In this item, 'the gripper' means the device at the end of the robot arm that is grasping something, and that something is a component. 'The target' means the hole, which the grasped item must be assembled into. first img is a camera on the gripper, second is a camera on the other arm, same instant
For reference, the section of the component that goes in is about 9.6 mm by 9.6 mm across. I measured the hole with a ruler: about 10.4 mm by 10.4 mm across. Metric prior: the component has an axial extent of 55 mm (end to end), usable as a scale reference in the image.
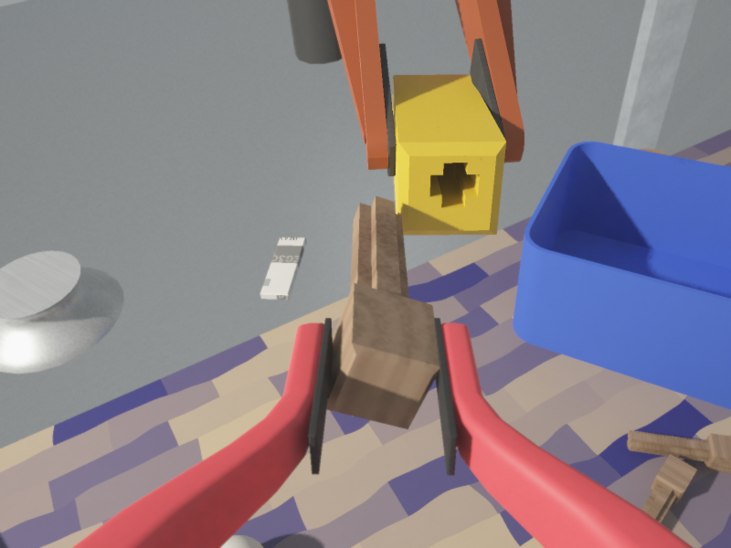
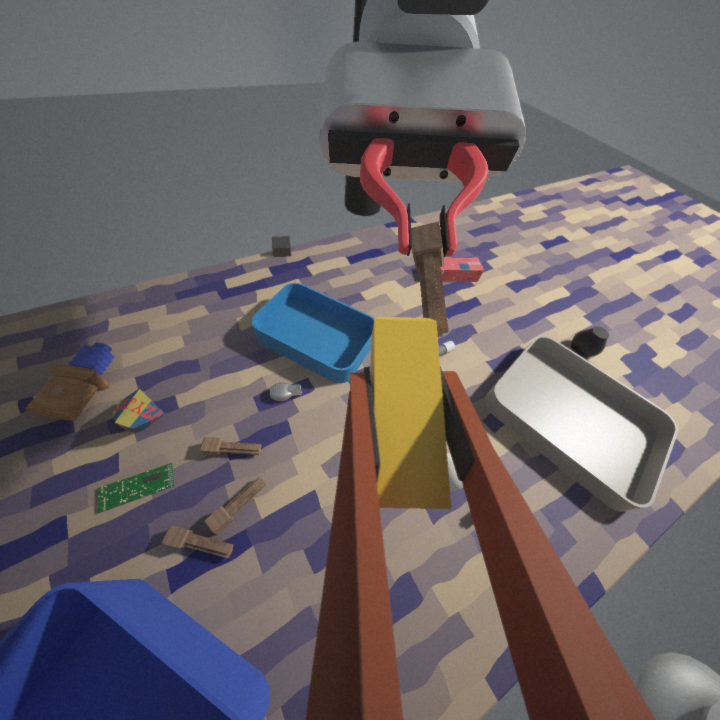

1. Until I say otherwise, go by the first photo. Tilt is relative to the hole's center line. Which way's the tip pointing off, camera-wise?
Toward the camera.

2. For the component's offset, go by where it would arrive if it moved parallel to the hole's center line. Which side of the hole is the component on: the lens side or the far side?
the far side

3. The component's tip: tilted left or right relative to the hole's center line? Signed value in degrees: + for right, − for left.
0

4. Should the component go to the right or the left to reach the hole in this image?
The right

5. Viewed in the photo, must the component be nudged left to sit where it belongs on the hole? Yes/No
No

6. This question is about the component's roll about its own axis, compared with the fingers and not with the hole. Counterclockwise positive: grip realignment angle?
+20°

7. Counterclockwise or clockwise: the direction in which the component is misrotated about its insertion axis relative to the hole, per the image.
clockwise

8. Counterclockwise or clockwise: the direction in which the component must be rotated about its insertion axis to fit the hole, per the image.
counterclockwise
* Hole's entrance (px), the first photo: [454, 185]
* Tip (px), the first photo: [377, 217]
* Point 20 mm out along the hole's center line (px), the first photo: [465, 226]
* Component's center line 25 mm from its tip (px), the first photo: [378, 280]
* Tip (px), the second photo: [436, 331]
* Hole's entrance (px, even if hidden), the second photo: [399, 325]
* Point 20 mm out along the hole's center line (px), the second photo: [398, 283]
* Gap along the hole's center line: 1.3 mm
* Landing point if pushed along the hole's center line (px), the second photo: [436, 334]
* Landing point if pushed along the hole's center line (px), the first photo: [377, 214]

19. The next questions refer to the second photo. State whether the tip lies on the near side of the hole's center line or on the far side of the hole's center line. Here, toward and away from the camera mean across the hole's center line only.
Far side

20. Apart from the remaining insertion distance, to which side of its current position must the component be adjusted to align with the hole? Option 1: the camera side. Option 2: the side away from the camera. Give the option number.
1

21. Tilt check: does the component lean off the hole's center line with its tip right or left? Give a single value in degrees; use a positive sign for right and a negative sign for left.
1
